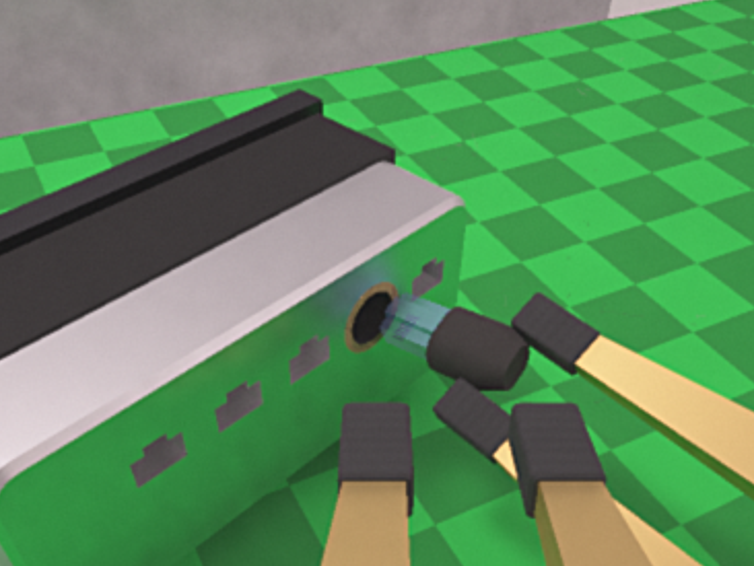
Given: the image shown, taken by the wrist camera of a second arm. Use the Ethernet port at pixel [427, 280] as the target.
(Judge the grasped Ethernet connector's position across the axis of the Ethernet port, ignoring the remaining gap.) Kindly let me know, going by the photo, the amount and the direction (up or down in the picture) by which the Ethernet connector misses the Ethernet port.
Down, 11.9 mm
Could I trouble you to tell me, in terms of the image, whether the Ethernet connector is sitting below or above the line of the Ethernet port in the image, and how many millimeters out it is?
Below, 11.9 mm
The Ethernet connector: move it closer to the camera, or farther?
Farther
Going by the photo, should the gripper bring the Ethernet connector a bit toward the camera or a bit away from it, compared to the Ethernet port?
A bit away from the camera, 6.9 mm.
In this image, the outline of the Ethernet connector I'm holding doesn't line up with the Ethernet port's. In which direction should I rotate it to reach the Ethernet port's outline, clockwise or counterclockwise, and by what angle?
Clockwise, 21°.
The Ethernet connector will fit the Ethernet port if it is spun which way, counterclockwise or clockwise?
clockwise
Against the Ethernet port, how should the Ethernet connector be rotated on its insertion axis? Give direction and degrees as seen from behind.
Clockwise 21°
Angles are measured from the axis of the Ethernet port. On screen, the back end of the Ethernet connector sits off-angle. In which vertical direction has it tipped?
Up
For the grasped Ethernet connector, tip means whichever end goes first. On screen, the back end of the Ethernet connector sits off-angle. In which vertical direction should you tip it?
Down
